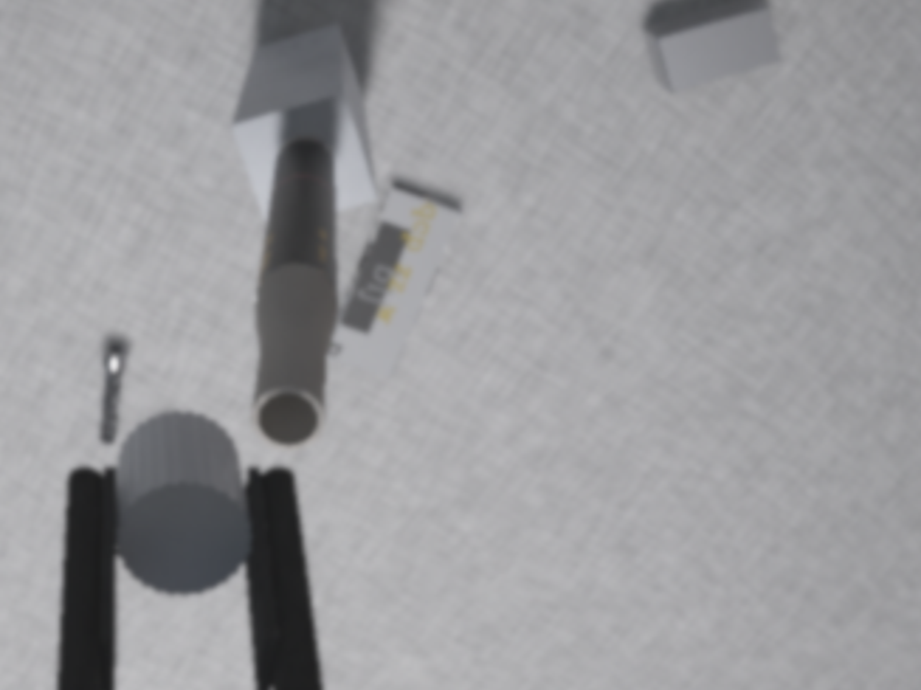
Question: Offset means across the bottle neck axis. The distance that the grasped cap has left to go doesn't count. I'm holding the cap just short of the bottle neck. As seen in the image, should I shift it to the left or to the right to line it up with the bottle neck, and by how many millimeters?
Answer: To the right, 13.2 mm

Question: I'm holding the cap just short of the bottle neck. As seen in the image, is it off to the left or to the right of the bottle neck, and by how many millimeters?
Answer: To the left, 13.2 mm

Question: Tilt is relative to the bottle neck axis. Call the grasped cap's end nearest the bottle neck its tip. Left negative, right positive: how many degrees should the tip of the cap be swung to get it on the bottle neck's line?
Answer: 8.7°

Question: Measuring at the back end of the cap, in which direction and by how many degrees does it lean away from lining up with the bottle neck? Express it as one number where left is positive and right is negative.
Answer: -8.7°

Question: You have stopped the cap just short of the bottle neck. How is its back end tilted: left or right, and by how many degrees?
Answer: Right, 8.7°

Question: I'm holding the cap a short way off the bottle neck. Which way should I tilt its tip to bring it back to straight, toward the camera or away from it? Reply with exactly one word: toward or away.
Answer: toward

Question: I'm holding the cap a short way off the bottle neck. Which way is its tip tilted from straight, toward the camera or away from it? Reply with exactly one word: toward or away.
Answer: away

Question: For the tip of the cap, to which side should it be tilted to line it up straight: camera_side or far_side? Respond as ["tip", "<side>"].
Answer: ["tip", "camera_side"]

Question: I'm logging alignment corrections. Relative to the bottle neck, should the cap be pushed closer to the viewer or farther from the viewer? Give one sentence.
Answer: It should be pushed closer to the viewer.
